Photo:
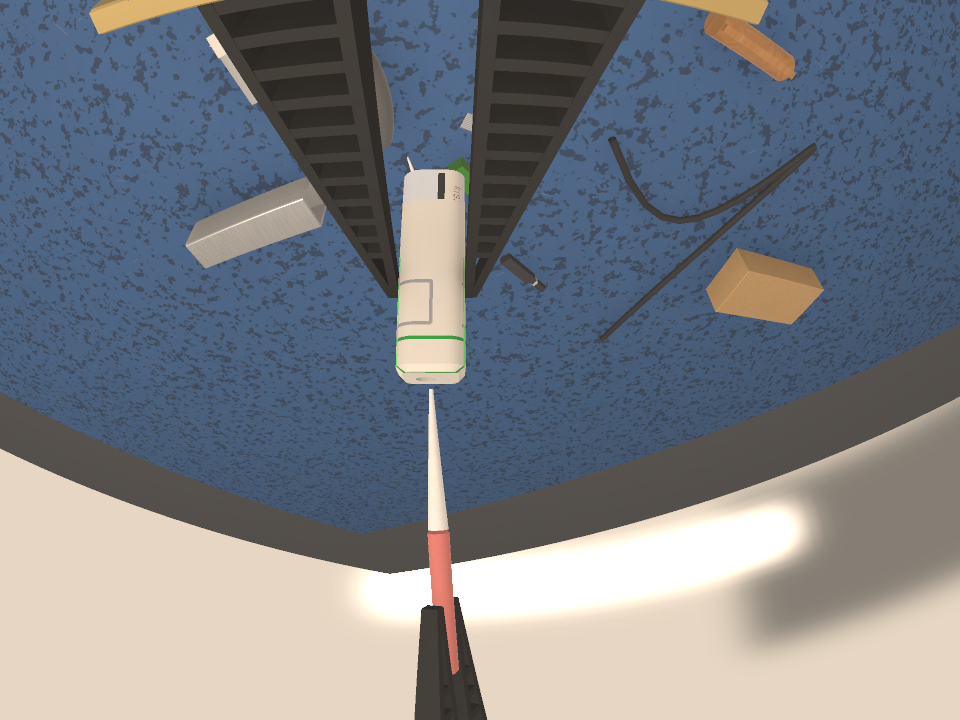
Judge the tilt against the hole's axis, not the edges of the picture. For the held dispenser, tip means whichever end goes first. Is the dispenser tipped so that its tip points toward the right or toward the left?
Its tip points toward the left.
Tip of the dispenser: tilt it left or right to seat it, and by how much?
Right by 3°
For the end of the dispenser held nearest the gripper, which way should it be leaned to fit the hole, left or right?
left
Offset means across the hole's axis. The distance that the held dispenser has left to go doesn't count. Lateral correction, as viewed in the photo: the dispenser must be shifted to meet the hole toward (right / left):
Left
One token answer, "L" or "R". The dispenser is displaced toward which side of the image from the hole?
R
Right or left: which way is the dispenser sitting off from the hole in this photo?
right
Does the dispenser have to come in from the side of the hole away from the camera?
No
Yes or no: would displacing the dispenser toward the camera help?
No
